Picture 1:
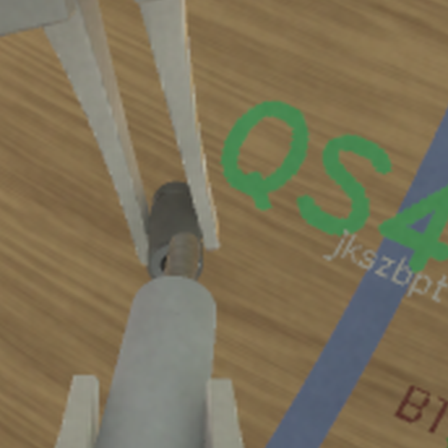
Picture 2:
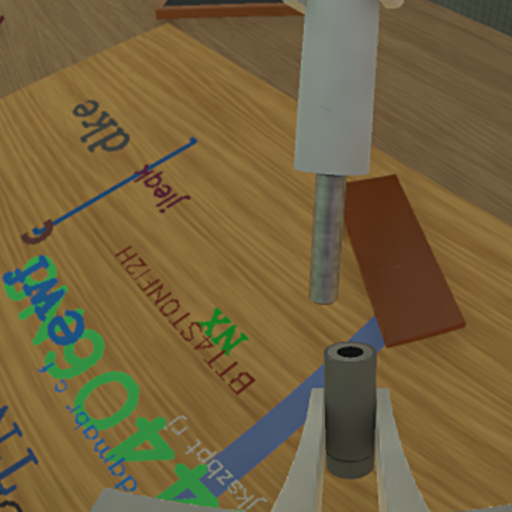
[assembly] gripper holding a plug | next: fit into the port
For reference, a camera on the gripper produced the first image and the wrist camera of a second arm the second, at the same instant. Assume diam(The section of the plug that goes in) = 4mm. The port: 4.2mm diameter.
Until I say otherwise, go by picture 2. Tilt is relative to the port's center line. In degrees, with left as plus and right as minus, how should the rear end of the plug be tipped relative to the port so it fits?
+4°
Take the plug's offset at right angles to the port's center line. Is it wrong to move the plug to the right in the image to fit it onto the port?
No
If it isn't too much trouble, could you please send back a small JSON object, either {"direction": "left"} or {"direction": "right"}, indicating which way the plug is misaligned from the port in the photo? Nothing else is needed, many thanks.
{"direction": "left"}
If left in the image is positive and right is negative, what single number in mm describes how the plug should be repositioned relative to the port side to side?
-3.9 mm
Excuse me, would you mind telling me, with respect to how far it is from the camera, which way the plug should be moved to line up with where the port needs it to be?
Farther from the camera
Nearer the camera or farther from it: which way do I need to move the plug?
Farther from it.
